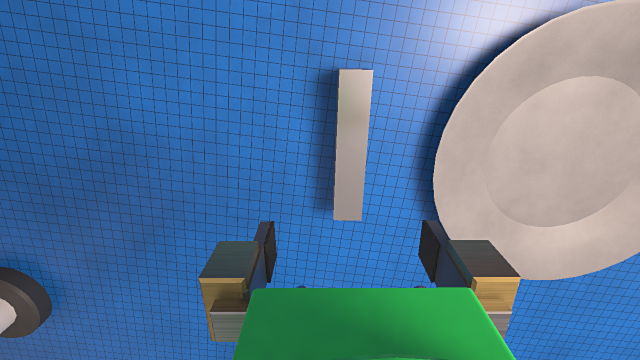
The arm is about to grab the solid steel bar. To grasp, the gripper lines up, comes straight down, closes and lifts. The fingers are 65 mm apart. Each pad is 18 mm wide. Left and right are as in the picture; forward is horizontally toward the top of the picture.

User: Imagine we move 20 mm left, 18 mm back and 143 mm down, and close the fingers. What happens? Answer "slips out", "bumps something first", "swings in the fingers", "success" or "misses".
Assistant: bumps something first

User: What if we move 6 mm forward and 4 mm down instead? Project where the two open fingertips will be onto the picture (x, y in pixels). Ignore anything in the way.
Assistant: [276, 222] and [418, 221]

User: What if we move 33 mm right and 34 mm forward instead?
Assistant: [351, 168] and [511, 167]

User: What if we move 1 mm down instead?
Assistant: [275, 237] and [419, 236]

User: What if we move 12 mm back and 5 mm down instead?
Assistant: [278, 254] and [414, 253]

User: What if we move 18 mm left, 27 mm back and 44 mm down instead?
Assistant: [259, 235] and [364, 234]

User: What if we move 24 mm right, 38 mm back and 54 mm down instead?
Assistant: [326, 243] and [425, 242]

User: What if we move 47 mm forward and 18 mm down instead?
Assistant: [275, 127] and [420, 126]

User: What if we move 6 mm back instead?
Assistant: [276, 250] and [418, 249]
